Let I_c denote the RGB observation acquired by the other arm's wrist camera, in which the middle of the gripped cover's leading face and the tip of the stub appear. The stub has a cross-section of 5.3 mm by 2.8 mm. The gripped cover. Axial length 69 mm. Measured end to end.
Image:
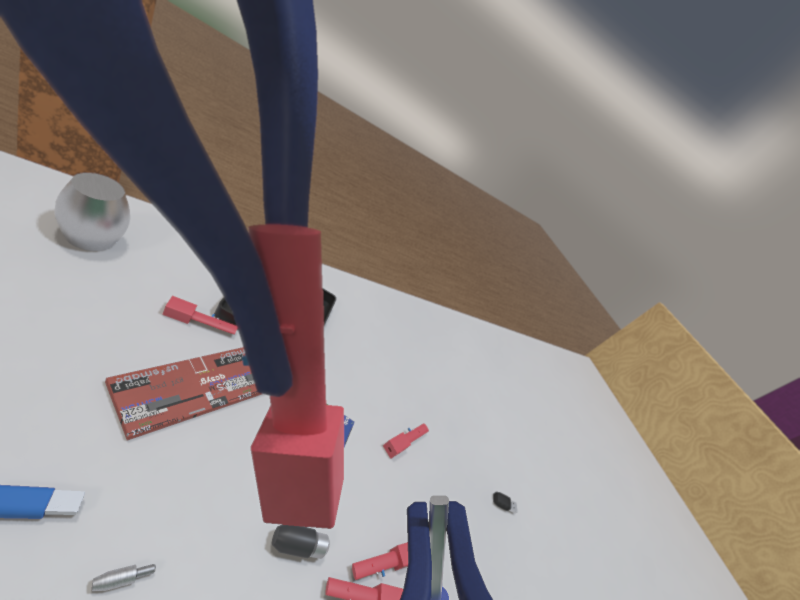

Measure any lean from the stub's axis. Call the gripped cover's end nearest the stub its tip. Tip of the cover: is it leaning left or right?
Left.
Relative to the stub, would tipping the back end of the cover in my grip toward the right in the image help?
No
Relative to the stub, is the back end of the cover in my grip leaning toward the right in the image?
Yes
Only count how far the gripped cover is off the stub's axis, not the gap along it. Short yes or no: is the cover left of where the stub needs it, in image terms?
Yes
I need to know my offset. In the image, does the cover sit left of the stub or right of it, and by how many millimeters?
Left of it, 34.6 mm
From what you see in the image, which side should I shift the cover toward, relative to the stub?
The right
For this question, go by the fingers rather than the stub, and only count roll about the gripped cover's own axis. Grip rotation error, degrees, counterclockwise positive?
+16°
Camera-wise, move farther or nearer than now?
Farther
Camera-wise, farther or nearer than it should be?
Nearer
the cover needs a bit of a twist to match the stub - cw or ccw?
ccw
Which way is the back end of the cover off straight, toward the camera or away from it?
Toward the camera, by 2°.
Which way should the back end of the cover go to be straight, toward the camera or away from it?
Away from the camera, by 2°.
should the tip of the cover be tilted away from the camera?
no
